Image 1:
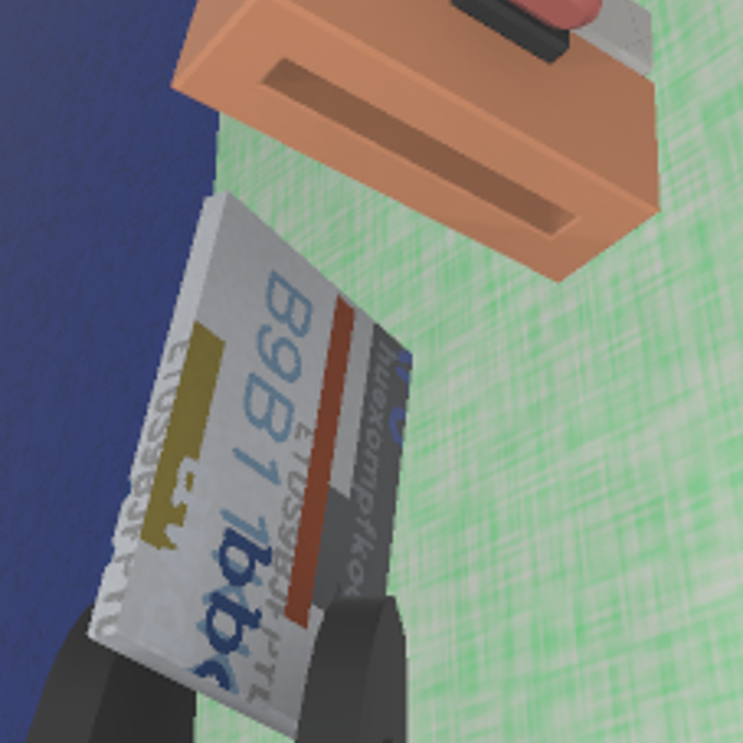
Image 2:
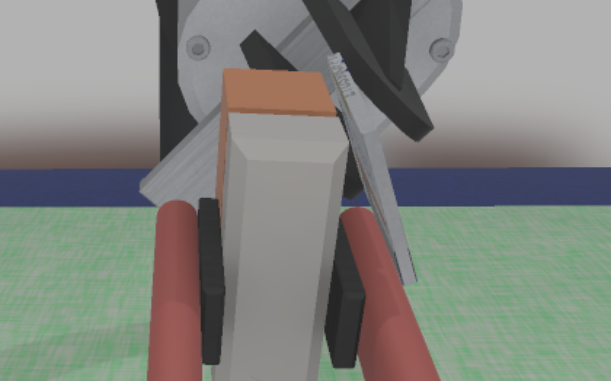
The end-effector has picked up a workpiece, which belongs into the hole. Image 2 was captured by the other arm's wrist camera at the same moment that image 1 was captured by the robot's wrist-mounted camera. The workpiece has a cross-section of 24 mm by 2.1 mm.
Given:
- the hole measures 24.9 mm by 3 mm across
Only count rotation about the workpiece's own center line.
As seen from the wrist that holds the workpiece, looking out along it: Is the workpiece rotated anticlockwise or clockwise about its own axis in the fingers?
anticlockwise
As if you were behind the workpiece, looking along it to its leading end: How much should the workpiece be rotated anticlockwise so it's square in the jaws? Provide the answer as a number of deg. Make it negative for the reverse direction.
-28
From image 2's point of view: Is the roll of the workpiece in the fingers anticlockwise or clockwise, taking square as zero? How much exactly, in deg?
28° clockwise
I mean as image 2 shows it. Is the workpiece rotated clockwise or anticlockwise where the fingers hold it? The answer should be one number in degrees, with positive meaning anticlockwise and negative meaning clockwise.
-28
